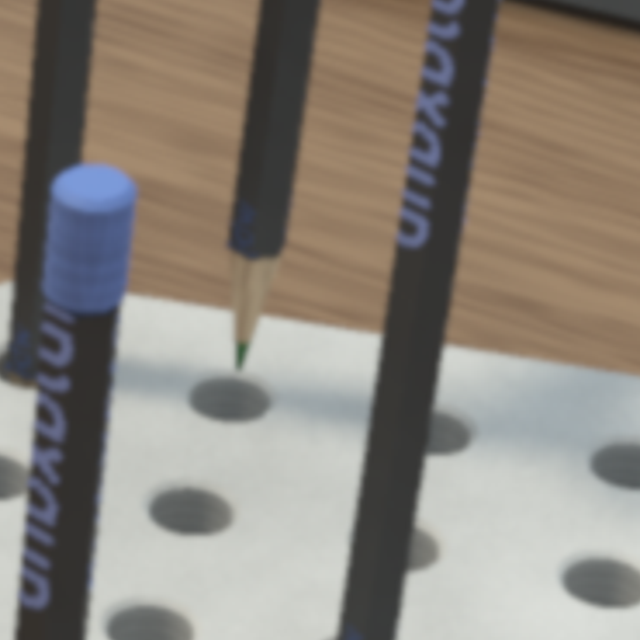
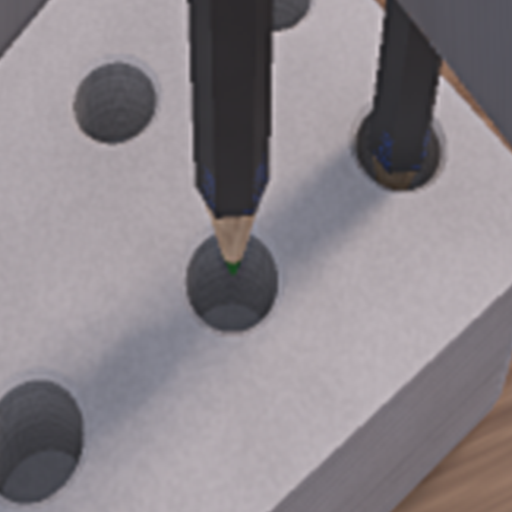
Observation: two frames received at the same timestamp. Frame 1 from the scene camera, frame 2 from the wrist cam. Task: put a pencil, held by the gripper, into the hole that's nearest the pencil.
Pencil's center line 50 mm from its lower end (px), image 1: x=280, y=71
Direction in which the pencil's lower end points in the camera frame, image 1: [0.01, 0.73, 0.68]
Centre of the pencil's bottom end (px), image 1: x=239, y=368
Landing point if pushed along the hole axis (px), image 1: x=236, y=392
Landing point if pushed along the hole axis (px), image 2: x=232, y=287
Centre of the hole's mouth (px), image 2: x=232, y=276
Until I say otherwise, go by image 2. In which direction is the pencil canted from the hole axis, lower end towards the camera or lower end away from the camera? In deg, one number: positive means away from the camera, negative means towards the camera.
0
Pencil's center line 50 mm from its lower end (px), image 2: x=231, y=41
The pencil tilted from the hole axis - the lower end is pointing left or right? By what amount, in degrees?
Right, 1°
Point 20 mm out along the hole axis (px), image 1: x=244, y=280
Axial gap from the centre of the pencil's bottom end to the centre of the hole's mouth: 4.2 mm
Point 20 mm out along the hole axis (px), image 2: x=233, y=196
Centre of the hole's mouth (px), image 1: x=229, y=395
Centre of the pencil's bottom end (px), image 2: x=233, y=271
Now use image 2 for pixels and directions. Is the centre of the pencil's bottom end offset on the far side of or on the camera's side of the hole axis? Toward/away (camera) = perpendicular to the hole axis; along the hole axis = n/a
Camera's side
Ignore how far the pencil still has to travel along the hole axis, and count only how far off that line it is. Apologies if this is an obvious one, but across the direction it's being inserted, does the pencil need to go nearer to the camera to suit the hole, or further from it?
further
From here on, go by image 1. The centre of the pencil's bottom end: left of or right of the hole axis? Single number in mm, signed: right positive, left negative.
+0.8
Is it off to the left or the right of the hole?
right
